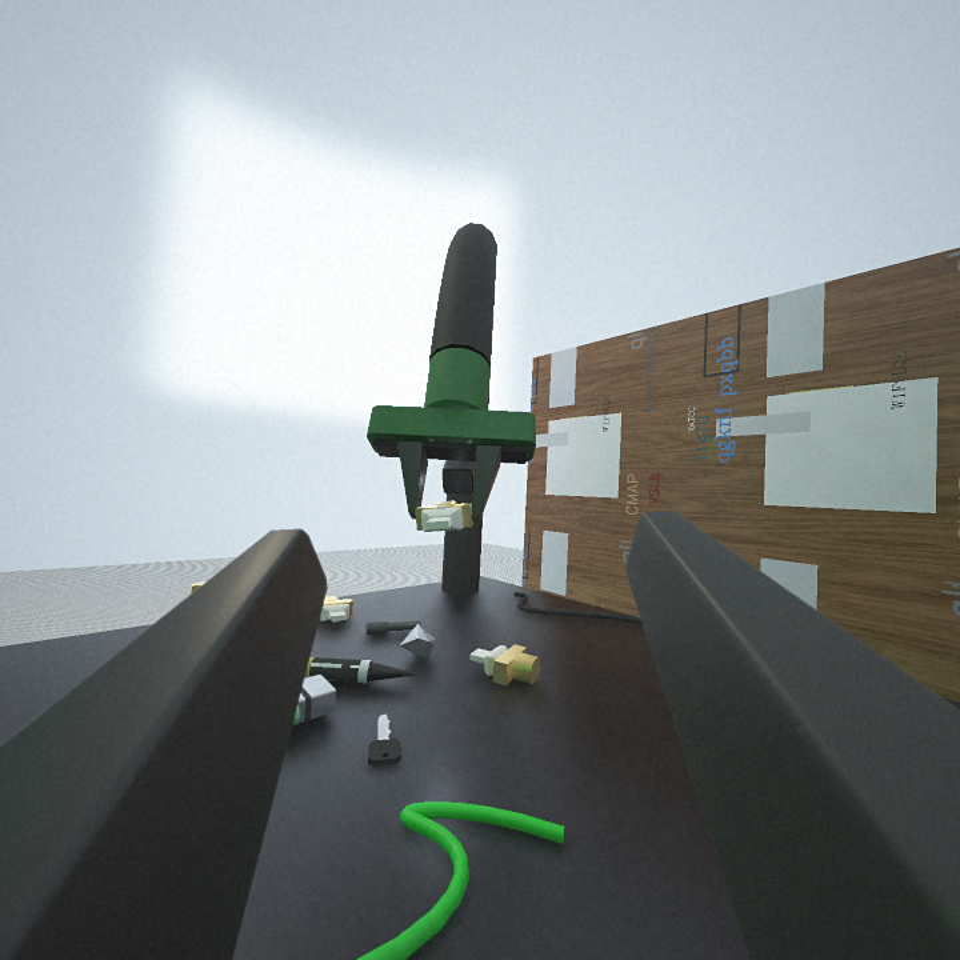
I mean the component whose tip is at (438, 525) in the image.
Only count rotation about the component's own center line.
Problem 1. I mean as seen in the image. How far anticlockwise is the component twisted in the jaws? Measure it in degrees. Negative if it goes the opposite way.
7.1

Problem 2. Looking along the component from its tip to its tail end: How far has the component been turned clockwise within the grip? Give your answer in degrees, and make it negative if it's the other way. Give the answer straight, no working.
-7.1
